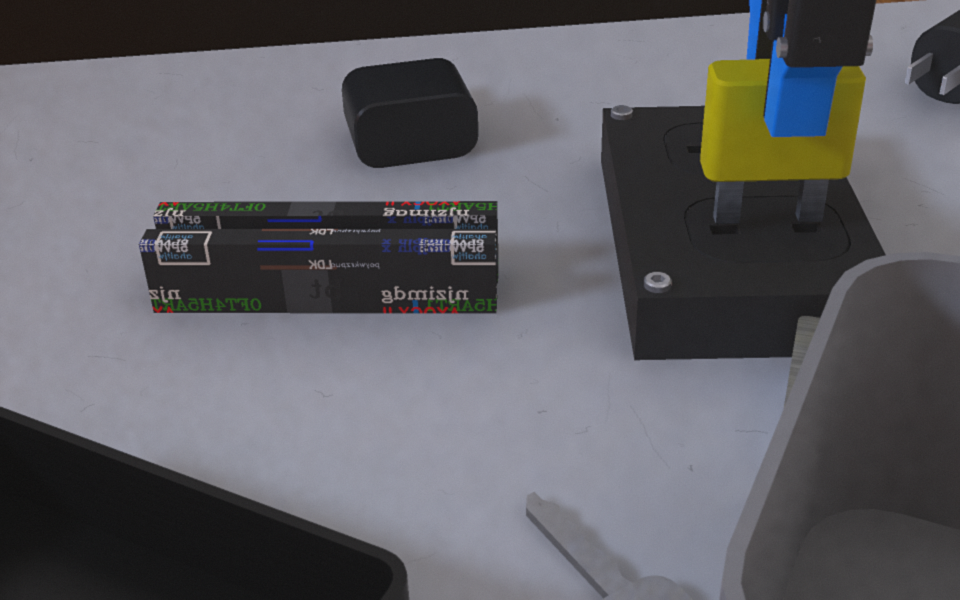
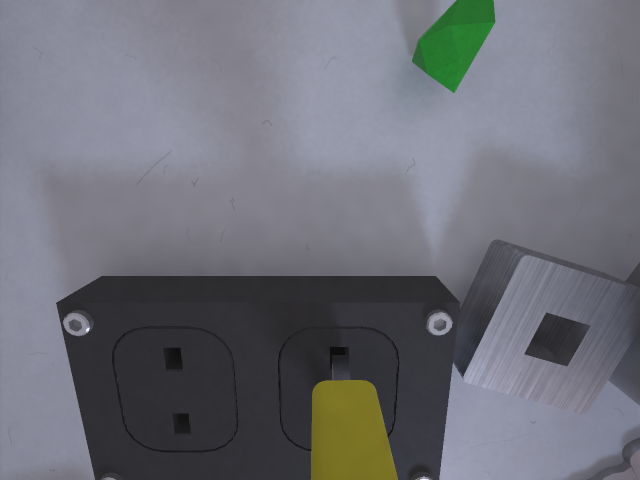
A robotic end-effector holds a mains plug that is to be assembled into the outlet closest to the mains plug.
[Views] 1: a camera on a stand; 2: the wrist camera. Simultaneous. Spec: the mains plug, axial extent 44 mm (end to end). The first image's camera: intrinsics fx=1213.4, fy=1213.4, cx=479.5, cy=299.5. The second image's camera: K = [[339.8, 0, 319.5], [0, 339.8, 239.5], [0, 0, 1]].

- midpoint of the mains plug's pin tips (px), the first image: (767, 220)
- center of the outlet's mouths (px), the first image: (765, 227)
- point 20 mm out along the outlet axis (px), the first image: (774, 161)
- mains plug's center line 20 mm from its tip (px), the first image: (775, 153)
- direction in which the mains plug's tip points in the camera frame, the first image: [0.03, 0.82, 0.58]
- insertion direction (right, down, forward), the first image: [0.03, 0.82, 0.57]
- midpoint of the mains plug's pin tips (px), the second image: (338, 398)
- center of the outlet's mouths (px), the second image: (338, 392)
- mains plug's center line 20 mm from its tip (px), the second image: (344, 462)
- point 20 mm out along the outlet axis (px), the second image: (342, 453)
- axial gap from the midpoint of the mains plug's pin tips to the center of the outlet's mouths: 2.4 mm
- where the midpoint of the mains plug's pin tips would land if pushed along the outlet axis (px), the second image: (338, 392)
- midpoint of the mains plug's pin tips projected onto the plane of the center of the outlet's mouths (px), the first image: (766, 227)
